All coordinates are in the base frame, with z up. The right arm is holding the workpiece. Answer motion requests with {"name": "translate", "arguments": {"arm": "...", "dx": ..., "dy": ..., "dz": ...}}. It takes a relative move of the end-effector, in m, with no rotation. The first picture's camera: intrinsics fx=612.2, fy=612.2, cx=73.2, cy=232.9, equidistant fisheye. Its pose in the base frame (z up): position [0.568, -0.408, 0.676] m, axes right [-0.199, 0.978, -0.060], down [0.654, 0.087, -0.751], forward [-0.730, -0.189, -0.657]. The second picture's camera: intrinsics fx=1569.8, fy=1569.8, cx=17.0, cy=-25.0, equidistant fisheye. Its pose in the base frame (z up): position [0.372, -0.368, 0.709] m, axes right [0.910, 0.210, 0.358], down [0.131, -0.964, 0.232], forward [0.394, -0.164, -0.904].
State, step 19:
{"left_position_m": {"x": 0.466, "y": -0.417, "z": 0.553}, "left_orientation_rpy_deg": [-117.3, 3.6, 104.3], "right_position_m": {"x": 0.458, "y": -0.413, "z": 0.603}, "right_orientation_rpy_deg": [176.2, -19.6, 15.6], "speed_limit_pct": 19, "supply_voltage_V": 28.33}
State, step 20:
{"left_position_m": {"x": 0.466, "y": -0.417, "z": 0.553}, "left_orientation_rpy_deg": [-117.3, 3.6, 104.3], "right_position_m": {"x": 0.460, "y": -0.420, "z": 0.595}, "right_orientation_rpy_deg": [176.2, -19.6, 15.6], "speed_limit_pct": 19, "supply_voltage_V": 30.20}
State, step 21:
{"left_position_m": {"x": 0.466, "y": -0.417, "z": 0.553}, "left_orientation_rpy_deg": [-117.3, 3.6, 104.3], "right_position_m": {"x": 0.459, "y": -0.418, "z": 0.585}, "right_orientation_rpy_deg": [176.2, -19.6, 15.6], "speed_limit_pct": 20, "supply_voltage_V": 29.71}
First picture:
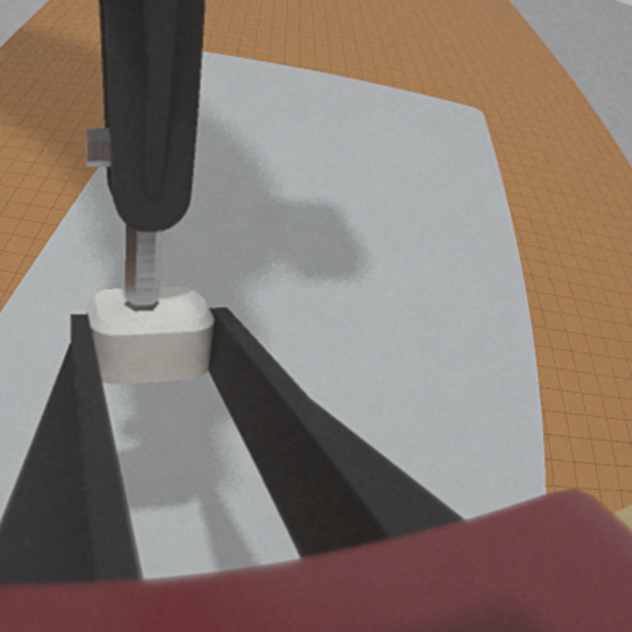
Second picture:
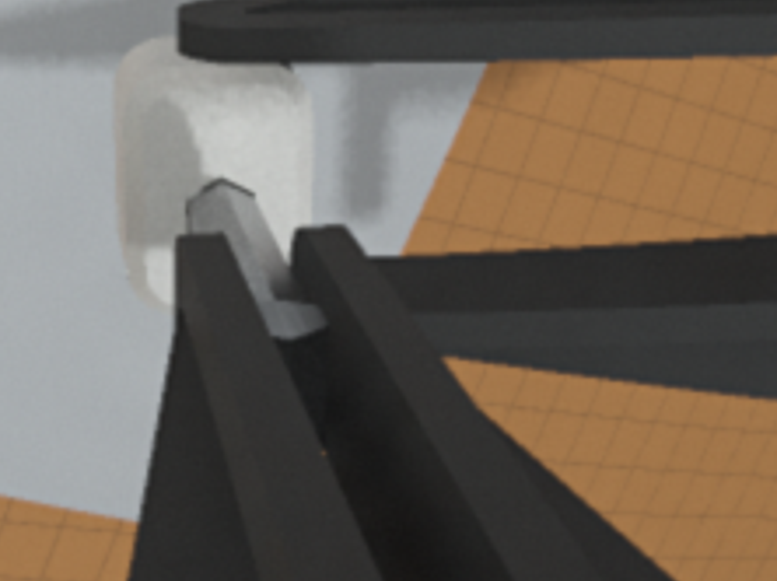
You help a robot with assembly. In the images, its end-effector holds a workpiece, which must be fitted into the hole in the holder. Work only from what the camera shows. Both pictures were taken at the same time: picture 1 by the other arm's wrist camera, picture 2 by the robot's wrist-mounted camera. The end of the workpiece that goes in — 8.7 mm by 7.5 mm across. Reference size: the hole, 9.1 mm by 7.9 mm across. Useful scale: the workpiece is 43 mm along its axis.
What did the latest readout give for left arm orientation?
[-117.3, 3.6, 104.3]
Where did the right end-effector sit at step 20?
{"x": 0.460, "y": -0.420, "z": 0.595}
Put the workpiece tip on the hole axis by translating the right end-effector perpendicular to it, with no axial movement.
{"name": "translate", "arguments": {"arm": "right", "dx": 0.000, "dy": 0.000, "dz": 0.000}}
